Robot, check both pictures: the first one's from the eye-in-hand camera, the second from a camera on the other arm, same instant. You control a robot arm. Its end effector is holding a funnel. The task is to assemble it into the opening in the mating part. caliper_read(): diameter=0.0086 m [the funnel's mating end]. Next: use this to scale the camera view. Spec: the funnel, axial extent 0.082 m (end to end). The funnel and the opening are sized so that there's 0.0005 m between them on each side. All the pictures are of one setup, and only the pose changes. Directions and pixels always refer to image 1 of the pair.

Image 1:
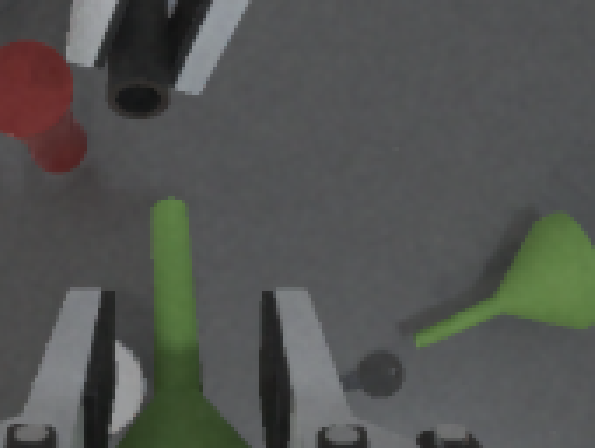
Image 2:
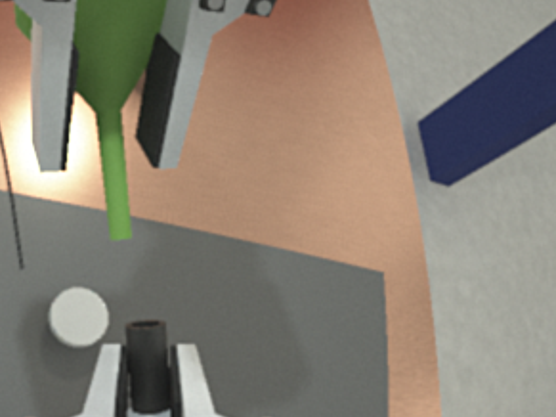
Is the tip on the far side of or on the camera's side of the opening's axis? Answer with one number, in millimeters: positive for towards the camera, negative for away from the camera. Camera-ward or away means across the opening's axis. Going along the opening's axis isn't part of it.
0.8
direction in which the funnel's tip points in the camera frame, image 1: [-0.01, -0.80, 0.60]

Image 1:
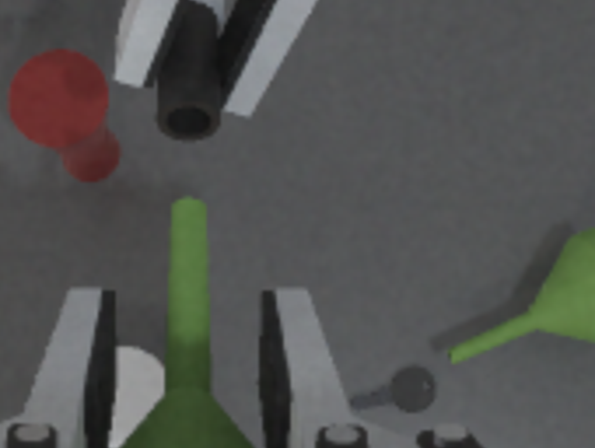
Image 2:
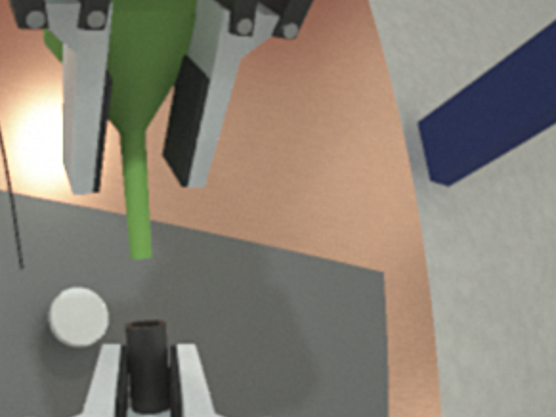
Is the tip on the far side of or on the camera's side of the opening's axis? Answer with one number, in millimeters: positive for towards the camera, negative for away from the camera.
0.0
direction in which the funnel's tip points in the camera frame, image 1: [0.05, -0.80, 0.60]

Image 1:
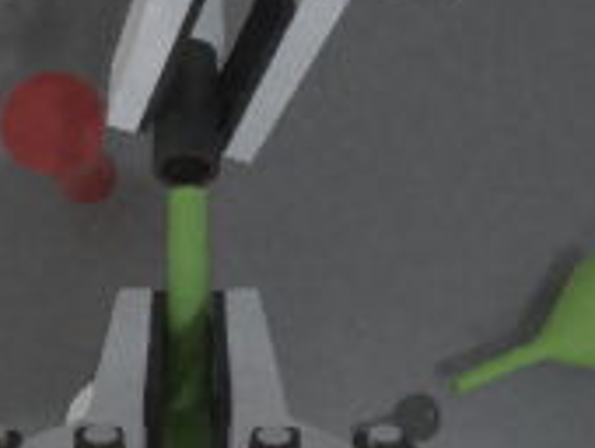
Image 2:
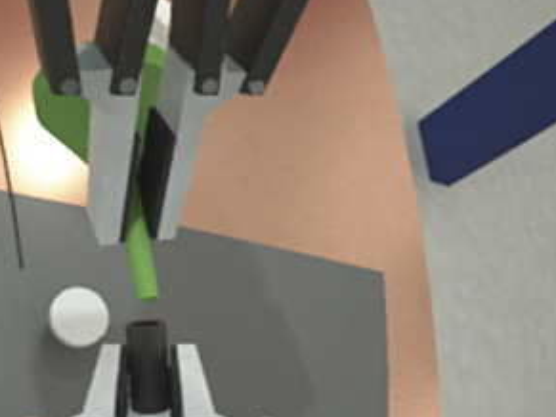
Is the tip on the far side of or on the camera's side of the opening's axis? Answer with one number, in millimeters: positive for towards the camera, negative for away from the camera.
5.5
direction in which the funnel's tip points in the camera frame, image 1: [0.01, -0.97, 0.23]
